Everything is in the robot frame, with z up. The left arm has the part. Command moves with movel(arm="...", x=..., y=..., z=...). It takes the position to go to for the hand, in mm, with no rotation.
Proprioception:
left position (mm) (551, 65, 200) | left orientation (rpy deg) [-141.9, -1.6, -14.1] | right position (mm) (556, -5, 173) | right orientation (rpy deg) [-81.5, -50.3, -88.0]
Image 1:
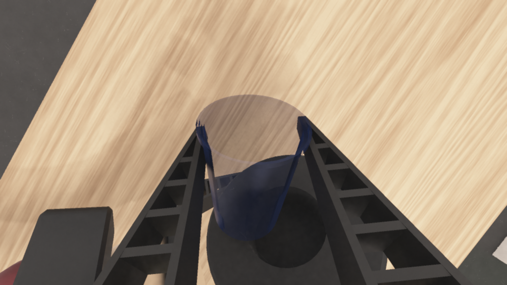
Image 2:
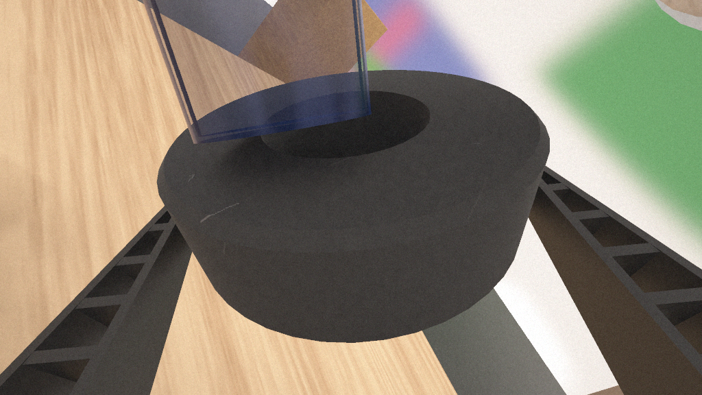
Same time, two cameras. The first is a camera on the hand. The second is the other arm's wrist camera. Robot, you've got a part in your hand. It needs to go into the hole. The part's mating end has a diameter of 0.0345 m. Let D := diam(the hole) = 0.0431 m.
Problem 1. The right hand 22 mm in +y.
movel(arm="right", x=556, y=17, z=173)
